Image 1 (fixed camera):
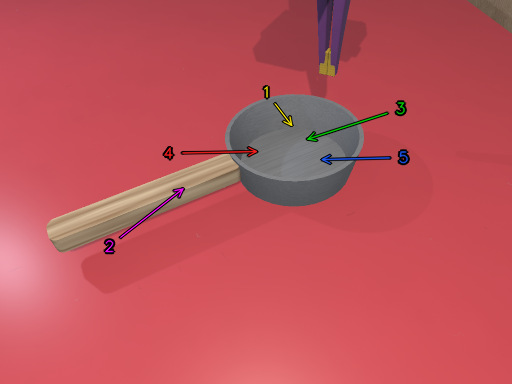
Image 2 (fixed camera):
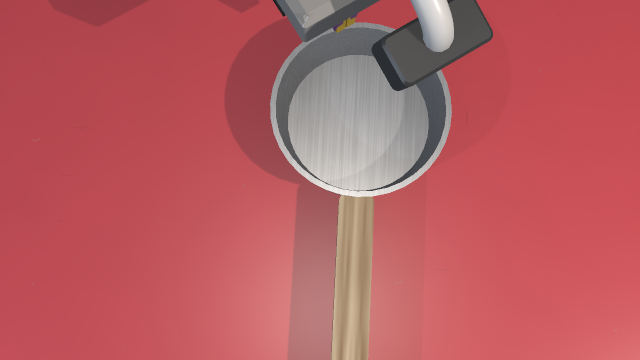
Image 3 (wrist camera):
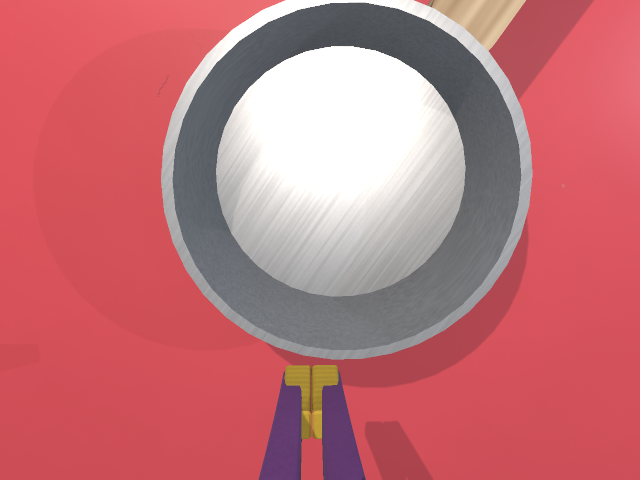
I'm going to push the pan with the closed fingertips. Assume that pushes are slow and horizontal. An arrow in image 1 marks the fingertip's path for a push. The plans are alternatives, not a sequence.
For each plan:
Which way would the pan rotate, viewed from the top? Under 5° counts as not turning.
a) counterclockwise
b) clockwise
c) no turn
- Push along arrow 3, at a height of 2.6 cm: c
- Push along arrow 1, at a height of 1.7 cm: b
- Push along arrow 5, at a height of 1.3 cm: c
